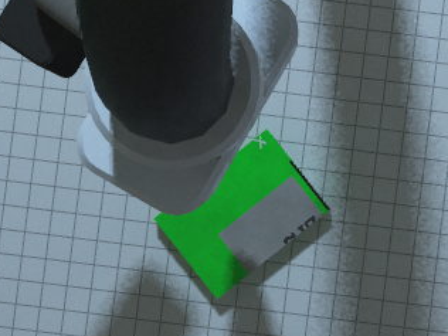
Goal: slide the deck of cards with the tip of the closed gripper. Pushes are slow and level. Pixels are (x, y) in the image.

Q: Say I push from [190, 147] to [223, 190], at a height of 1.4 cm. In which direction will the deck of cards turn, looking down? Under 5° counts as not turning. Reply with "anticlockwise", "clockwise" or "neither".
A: neither
